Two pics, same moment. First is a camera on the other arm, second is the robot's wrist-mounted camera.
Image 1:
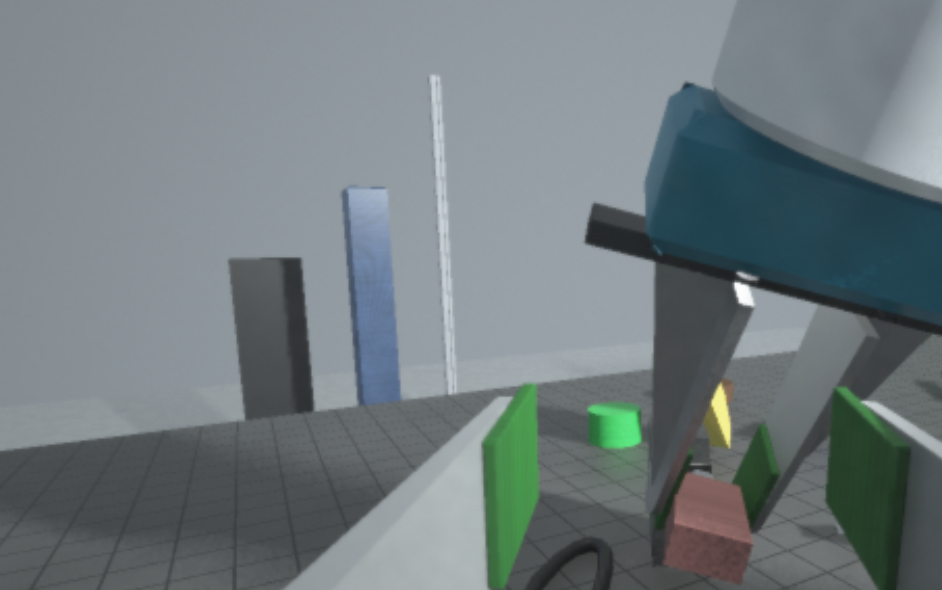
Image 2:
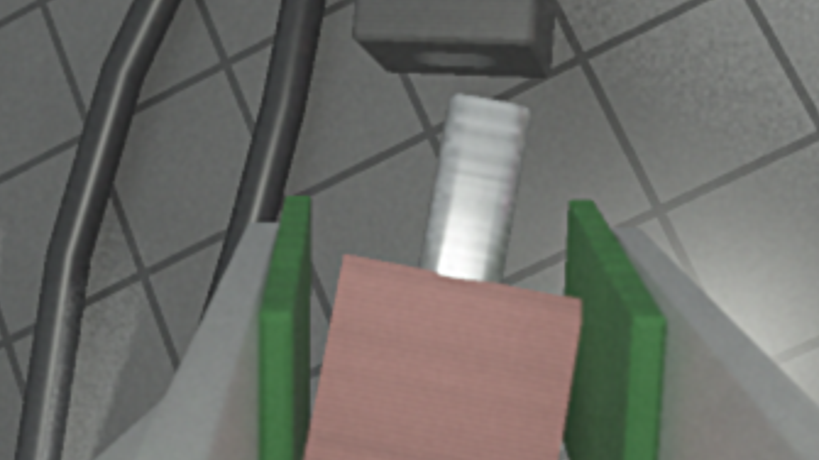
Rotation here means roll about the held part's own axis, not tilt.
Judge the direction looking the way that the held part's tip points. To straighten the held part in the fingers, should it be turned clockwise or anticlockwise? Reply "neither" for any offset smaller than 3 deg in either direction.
neither

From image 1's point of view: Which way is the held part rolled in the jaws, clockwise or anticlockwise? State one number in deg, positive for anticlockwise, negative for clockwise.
0
